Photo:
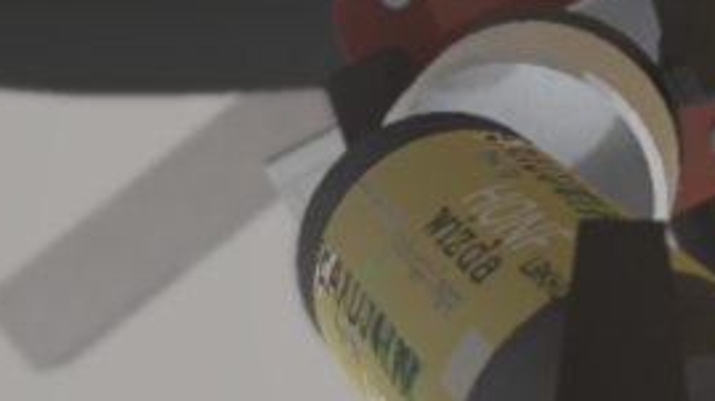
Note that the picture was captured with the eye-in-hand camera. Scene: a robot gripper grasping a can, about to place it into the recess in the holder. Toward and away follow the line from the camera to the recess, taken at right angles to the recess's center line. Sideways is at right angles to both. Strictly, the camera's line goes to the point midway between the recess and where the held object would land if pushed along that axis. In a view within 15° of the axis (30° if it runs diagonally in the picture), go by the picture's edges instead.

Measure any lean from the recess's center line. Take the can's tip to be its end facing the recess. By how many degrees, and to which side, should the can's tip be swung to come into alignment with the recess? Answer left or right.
25.4 degrees, right
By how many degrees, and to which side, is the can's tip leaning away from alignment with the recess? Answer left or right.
25.4 degrees, left
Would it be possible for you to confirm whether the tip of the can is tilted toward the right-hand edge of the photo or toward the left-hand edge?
It is tilted toward the left-hand edge.
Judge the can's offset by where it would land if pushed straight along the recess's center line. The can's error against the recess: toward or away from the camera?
Away
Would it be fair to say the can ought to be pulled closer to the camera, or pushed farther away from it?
pulled
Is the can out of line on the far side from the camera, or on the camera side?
On the far side from the camera, 4.6 mm.
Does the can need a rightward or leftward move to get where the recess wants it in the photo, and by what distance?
Rightward, 5.4 mm
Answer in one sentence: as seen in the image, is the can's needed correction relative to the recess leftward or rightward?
Its needed correction is rightward.
